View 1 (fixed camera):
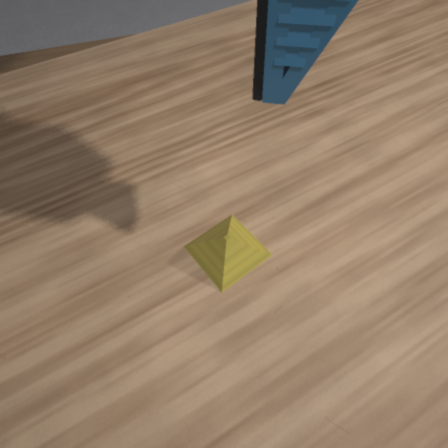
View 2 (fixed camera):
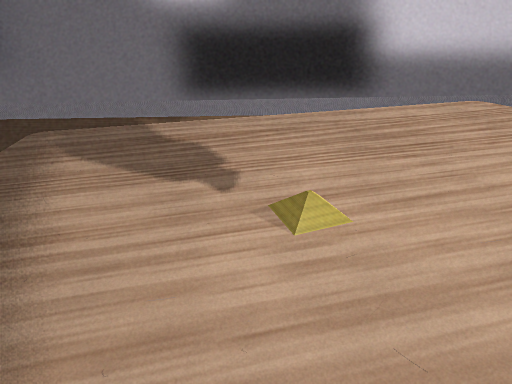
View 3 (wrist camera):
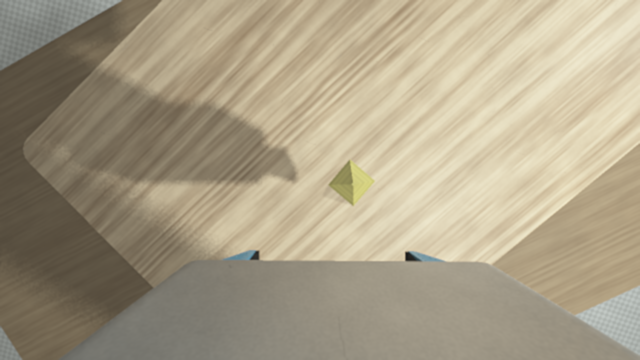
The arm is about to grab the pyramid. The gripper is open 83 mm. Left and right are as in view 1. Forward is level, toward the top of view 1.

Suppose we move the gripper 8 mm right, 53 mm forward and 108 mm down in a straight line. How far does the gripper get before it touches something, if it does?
All the way
